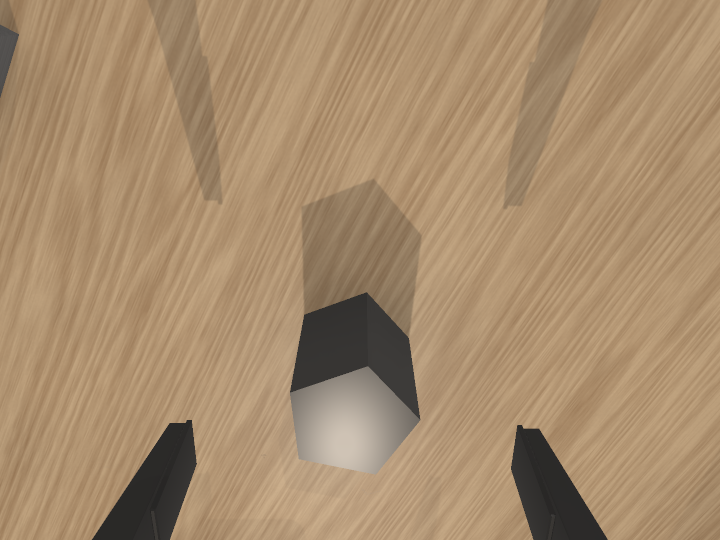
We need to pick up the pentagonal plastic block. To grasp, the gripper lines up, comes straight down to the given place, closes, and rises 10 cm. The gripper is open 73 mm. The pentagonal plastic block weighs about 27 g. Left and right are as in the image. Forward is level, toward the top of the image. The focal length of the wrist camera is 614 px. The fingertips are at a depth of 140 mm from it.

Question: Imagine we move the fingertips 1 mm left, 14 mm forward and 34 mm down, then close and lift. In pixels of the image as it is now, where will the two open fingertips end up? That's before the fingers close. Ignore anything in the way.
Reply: [217, 316] and [488, 320]

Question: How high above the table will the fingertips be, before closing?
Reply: 20 mm

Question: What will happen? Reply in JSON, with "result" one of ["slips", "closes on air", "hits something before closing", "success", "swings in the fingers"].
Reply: {"result": "slips"}

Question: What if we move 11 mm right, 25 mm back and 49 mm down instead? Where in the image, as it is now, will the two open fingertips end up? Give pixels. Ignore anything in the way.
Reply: [275, 403] and [505, 406]

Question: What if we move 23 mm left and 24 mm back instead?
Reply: [112, 521] and [410, 525]
